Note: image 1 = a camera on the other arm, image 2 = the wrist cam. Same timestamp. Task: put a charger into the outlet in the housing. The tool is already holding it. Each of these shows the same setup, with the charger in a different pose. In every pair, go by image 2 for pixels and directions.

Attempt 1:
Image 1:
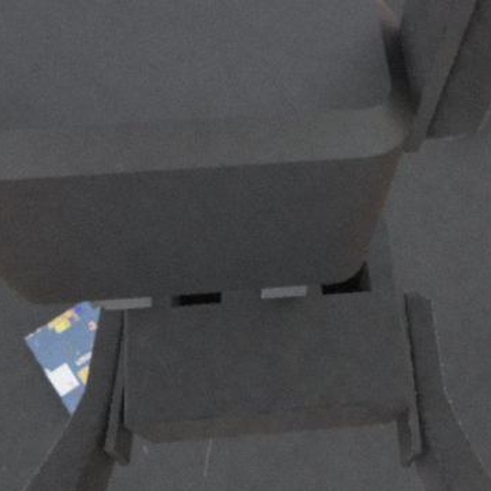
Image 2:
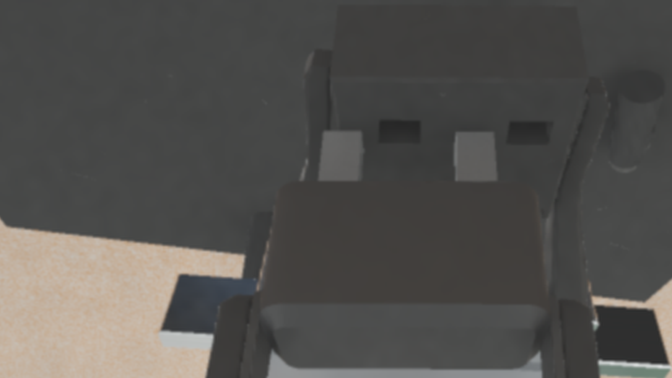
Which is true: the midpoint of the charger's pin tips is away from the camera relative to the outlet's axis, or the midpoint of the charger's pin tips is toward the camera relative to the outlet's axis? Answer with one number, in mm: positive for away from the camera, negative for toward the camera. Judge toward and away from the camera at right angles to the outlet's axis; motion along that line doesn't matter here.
0.6
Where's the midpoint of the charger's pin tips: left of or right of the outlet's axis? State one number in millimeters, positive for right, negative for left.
-9.3
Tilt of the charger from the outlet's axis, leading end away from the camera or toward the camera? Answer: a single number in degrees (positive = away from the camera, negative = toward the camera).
0
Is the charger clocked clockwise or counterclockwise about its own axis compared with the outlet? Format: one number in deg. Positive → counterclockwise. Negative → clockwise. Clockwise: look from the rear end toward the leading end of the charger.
0
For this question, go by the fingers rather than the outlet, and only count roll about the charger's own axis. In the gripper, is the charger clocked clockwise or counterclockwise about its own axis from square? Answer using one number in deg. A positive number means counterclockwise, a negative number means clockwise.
0
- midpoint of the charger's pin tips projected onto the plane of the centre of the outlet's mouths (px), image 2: (408, 135)

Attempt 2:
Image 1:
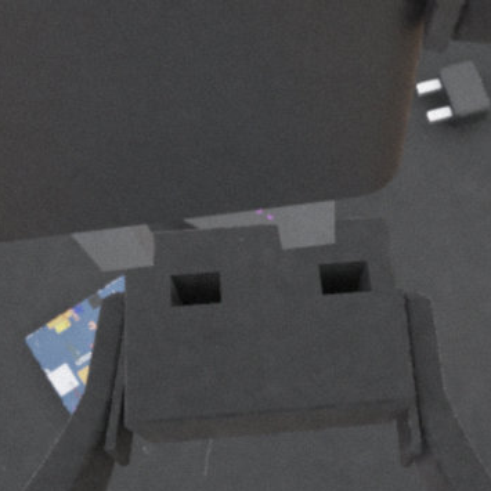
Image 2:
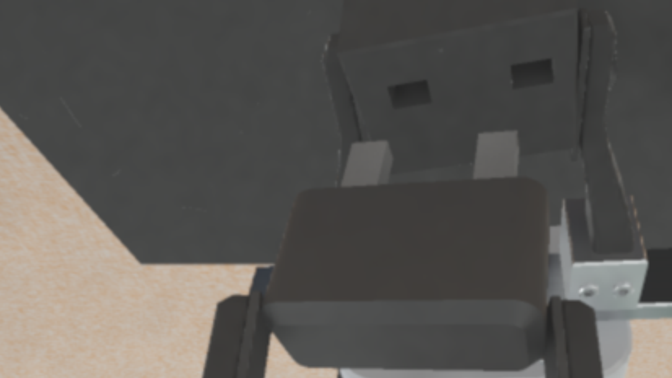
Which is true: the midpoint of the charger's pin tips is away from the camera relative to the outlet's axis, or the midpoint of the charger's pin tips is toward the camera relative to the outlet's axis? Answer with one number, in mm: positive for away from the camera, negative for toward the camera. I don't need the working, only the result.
1.4
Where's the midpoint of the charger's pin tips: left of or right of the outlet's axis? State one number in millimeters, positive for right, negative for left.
-6.3
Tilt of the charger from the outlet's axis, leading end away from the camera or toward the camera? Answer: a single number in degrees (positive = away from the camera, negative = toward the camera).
2
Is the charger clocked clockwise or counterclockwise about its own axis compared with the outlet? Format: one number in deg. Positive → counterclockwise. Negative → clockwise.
0
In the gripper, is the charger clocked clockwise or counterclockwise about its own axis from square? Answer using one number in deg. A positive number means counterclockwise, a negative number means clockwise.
12
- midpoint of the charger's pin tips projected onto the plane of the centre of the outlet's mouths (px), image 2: (435, 92)

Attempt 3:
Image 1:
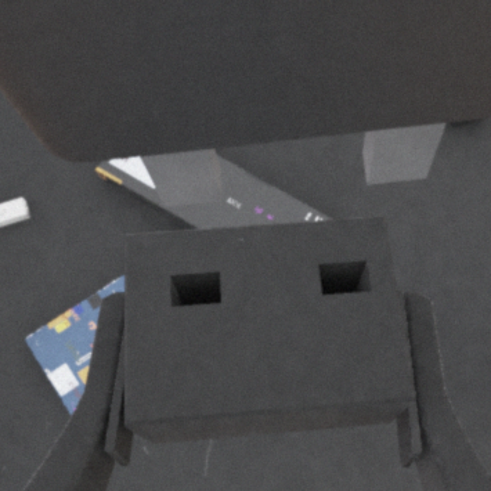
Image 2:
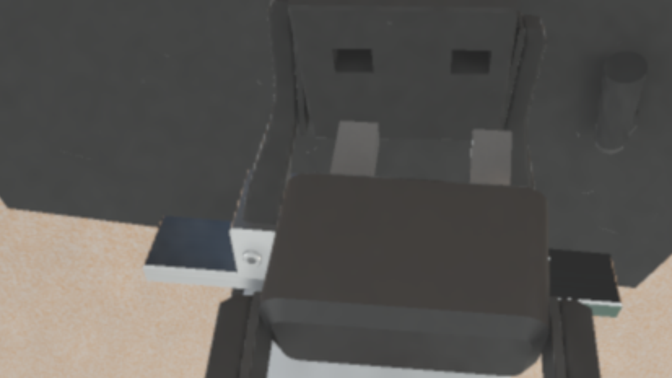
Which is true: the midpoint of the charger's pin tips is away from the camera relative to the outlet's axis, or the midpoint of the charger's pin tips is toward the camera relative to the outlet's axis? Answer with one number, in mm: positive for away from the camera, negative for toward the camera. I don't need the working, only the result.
-2.5
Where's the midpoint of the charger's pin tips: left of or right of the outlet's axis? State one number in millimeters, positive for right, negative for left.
2.8
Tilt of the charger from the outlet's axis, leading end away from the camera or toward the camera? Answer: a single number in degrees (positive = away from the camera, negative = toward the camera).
-2
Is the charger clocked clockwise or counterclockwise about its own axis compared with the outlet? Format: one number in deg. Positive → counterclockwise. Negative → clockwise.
0
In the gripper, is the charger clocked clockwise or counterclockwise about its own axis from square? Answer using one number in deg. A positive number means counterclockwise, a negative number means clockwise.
0
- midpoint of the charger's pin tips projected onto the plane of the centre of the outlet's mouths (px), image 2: (427, 50)

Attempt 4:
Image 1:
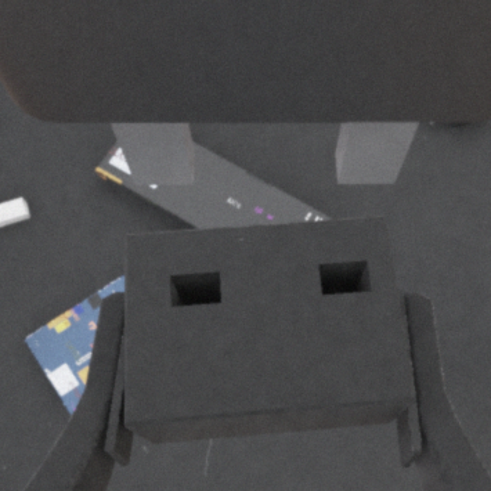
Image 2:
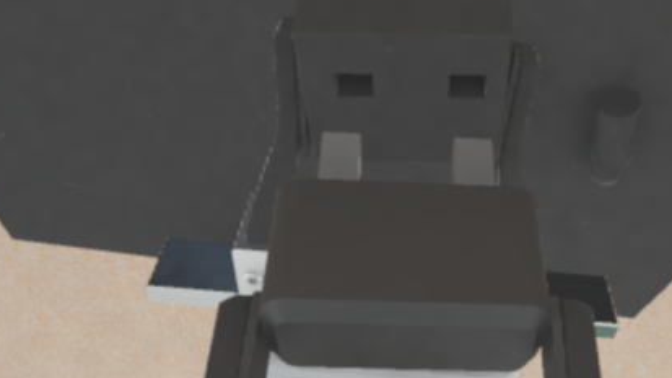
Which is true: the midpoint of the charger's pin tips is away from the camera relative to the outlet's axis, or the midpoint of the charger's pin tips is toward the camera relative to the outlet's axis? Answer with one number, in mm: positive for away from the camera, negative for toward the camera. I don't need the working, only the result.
-4.0
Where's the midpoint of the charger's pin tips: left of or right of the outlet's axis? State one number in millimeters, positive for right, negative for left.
-0.2
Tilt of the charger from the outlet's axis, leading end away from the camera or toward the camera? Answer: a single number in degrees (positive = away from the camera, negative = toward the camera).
-1
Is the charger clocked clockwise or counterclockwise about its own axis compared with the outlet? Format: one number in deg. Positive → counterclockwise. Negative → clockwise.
-3
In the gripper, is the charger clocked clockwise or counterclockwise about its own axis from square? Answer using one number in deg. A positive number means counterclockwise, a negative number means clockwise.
-3
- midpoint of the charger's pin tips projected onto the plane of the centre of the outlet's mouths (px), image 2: (410, 67)

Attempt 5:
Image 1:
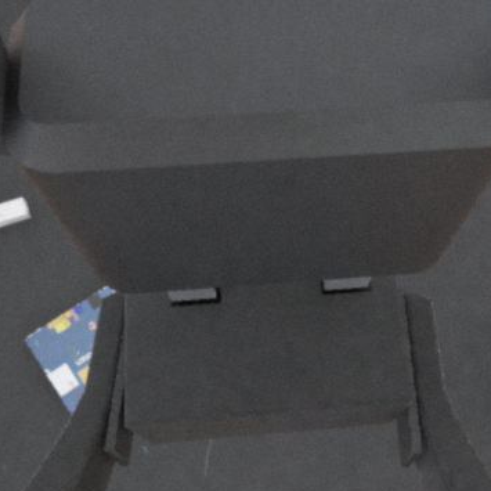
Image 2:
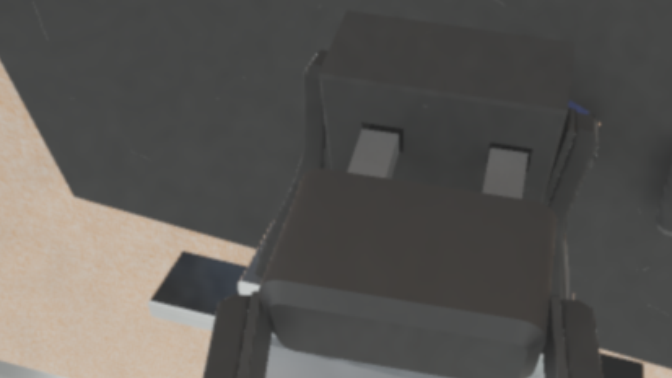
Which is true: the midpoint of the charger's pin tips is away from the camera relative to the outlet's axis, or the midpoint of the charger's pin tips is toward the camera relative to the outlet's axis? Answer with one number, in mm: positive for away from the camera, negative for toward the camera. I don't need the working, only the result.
0.1
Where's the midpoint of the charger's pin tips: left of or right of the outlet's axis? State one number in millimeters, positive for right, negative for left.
-0.2
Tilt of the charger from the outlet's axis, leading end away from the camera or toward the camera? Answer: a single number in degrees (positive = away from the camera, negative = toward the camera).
0
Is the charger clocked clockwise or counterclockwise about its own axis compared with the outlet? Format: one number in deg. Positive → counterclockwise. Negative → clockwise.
0
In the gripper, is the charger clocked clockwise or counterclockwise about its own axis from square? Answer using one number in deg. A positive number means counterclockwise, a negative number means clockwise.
-2
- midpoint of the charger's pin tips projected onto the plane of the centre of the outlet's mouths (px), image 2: (444, 147)

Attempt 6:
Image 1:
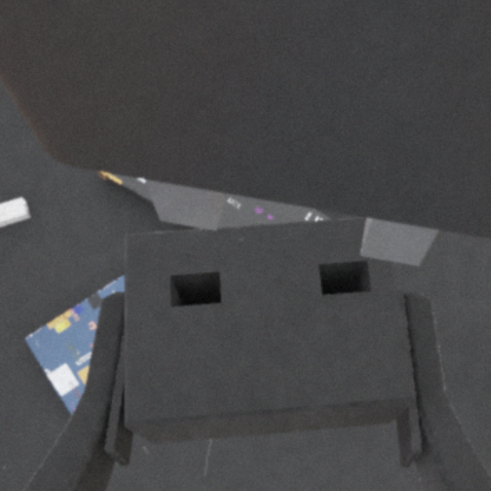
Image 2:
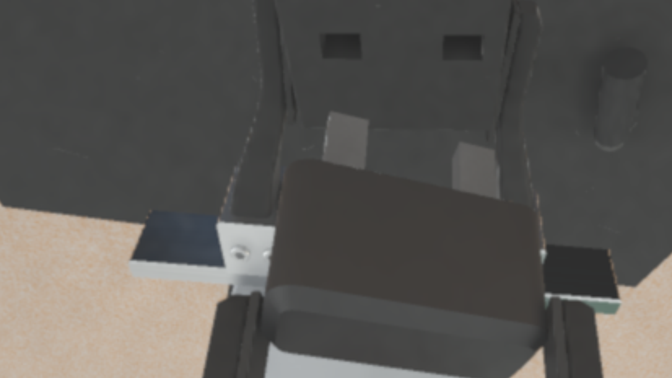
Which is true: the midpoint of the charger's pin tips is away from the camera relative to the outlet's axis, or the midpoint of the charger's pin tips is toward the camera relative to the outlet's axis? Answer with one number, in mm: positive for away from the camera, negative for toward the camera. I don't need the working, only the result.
2.7
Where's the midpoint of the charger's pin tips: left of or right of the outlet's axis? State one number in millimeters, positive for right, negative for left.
2.4
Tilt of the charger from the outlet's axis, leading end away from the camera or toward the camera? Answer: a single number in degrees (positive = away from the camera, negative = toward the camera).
0
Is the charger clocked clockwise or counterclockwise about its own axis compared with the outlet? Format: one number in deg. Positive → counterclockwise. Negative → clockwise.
-16
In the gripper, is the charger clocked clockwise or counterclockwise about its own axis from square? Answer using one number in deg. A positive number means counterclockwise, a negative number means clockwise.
-16
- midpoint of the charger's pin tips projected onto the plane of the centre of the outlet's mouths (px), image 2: (414, 61)
